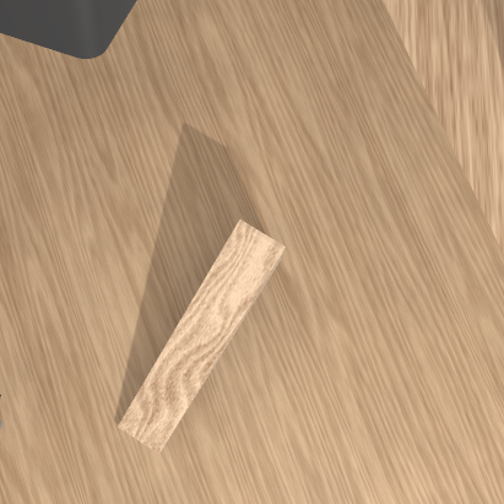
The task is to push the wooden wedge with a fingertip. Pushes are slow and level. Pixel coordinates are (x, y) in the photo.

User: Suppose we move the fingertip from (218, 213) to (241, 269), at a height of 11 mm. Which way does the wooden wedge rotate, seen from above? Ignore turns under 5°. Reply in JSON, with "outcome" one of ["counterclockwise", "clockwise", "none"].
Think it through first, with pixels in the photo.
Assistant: In the photo, it goes mostly down.
The center of mass is at (217, 312).
The push's line passes right of the center of mass.
Pushing down, right of the center of mass, turns it clockwise.
Answer: {"outcome": "clockwise"}
